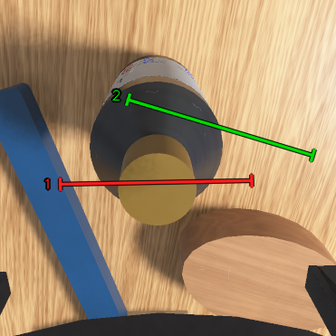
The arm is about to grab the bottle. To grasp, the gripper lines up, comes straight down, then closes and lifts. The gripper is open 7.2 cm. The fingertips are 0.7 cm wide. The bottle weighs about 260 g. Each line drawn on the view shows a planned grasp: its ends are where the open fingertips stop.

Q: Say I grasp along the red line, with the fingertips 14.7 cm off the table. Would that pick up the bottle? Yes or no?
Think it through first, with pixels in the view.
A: Open fingertips: (60, 184) and (251, 180)
Way in: clear.
The fingers overlap it by 0.9 cm from their tips.
Width at the pads: 2.7 cm
Once gripped, the pads press on it head-on.
Weight: about 260 g
Center of mass: (155, 125), 0.0 cm horizontally from the middle of where it's gripped
The pads can hold that.
Answer: Yes
